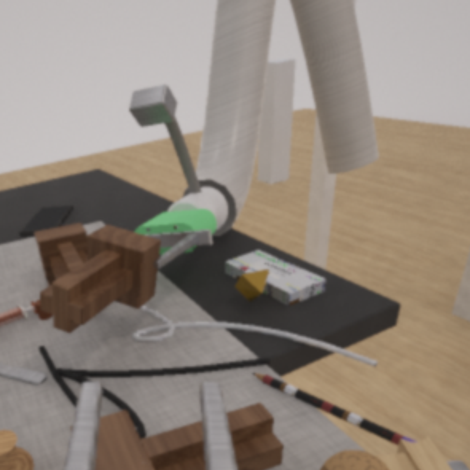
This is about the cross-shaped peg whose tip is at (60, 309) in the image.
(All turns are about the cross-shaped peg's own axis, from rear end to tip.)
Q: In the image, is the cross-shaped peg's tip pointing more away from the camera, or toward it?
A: Toward

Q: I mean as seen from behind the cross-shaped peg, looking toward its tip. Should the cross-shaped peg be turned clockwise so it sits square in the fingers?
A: Yes

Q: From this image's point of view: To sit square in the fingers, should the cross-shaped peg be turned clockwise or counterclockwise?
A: Counterclockwise
